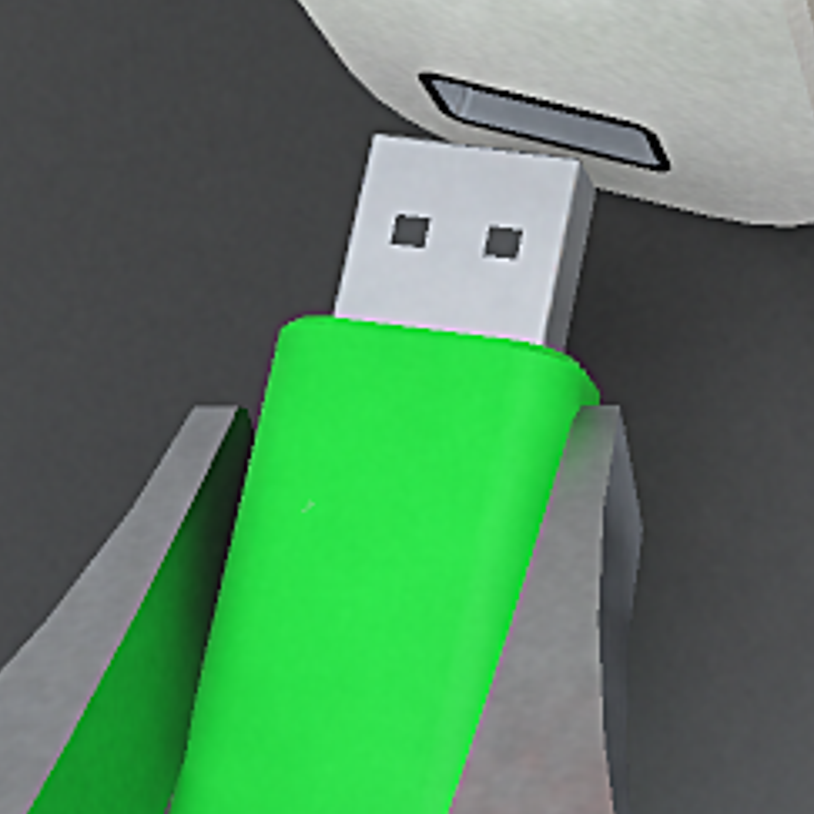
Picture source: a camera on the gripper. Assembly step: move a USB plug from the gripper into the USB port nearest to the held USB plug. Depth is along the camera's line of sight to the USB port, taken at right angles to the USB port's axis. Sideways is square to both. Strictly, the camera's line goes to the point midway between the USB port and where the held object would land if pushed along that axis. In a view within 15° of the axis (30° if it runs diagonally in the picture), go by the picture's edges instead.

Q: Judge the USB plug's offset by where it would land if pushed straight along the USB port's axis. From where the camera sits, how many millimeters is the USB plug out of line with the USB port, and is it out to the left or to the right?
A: 2.4 mm, to the left

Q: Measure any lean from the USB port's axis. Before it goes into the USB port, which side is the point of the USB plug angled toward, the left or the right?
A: It's angled toward the left.
